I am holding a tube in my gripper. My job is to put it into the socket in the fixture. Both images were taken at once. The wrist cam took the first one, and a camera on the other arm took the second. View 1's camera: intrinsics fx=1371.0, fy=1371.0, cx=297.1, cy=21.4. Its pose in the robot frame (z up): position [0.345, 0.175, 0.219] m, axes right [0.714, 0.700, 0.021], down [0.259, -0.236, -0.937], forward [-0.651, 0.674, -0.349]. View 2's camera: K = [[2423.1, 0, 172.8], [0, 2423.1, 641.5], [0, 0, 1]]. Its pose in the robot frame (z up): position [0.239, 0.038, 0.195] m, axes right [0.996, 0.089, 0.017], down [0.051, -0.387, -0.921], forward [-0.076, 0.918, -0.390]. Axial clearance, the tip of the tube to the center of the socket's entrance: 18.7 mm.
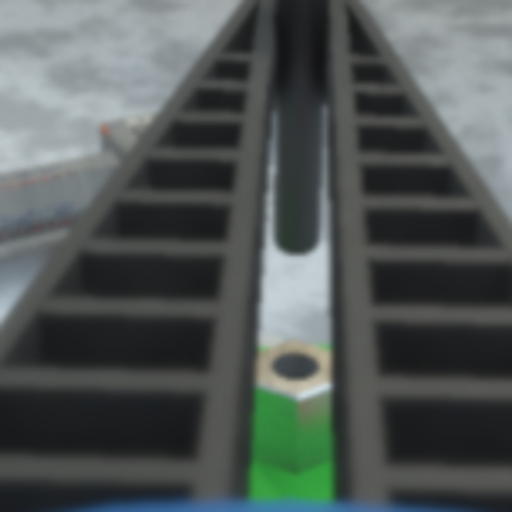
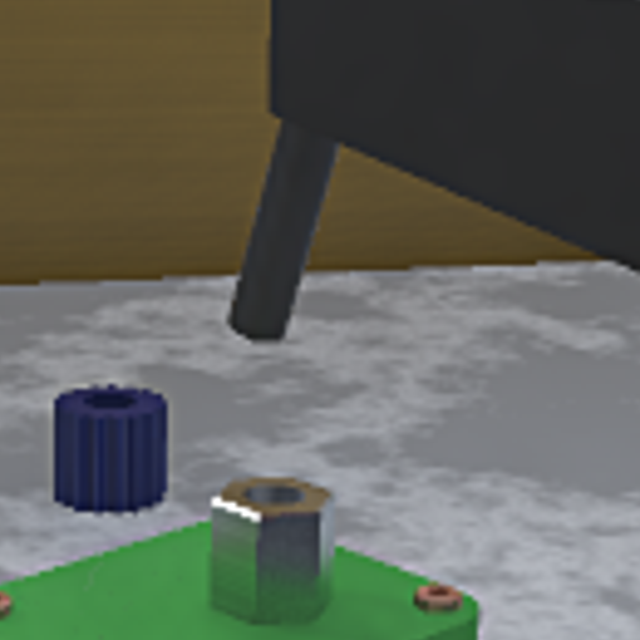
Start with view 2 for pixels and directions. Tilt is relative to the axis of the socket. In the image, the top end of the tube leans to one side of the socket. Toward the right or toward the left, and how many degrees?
Toward the right, 12°
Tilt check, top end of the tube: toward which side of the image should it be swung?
Left
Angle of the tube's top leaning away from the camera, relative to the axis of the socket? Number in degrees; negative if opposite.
-14
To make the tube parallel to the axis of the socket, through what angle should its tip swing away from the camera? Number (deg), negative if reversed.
-14
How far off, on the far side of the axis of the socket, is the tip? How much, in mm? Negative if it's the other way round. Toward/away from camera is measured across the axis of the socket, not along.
3
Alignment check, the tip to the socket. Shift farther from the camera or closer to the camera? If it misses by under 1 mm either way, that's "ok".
Closer
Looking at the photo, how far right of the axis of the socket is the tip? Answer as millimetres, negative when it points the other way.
-3
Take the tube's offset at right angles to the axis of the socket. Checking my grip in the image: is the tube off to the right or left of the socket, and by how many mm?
Left, 3 mm
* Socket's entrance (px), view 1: (295, 366)
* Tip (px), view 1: (296, 238)
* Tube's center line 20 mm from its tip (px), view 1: (299, 136)
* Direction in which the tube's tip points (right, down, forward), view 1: [-0.02, 0.78, 0.63]
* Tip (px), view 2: (256, 326)
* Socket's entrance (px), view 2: (274, 495)
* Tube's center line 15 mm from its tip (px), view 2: (289, 207)
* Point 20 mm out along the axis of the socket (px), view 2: (280, 322)
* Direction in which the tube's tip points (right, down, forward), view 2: [-0.22, 0.77, 0.60]
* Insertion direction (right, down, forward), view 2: [-0.02, 0.92, 0.39]
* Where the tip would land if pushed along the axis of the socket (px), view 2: (251, 486)
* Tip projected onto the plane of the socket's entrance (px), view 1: (294, 351)
